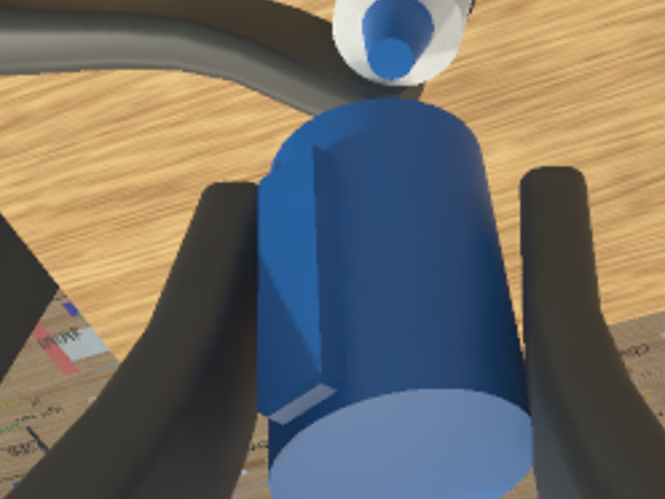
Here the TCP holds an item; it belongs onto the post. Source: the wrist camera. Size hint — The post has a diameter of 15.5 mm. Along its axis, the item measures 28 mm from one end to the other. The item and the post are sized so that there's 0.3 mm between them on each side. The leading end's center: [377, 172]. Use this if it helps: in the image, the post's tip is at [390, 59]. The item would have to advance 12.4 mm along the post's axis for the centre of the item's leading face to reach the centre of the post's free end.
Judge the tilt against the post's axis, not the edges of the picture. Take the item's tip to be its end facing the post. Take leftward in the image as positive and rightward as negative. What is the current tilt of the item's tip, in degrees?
13°

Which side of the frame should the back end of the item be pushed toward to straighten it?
Left

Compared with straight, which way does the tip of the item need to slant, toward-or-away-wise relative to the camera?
Away from the camera

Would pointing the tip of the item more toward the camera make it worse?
Yes

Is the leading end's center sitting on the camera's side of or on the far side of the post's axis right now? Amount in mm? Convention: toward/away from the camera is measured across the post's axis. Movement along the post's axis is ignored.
5.4 mm to the far side

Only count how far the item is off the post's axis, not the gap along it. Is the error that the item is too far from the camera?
Yes
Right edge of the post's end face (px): [413, 63]
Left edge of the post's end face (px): [368, 54]
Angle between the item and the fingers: 16°
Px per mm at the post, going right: 10.0
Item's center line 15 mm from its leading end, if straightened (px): [357, 273]
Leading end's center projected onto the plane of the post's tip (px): [391, 107]
